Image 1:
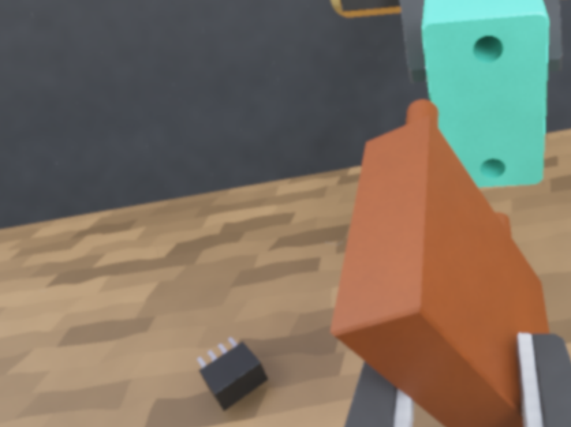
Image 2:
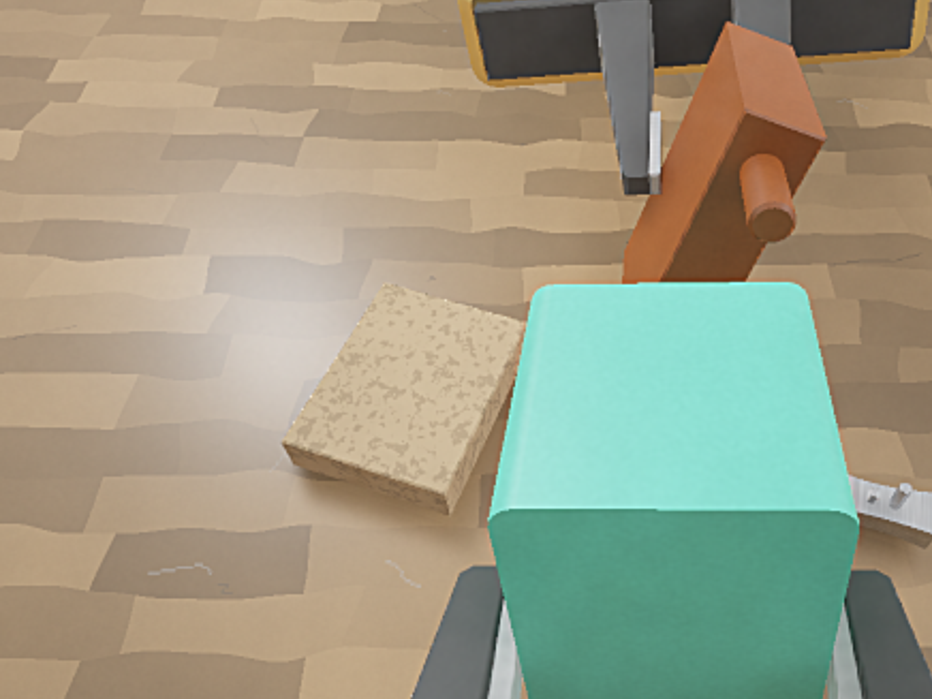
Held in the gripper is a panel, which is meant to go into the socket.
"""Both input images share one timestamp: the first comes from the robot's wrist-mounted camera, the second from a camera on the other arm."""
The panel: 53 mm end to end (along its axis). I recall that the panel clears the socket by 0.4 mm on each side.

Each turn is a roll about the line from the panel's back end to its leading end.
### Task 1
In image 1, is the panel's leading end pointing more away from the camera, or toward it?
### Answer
away

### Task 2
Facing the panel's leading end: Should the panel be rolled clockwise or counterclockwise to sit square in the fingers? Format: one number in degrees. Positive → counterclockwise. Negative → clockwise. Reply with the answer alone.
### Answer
+25

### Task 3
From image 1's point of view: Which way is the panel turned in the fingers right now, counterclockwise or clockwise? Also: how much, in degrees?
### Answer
25 degrees counterclockwise

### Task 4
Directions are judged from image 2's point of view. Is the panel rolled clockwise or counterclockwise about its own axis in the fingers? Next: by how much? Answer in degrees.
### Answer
25 degrees clockwise

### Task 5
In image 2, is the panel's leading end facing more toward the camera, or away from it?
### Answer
toward
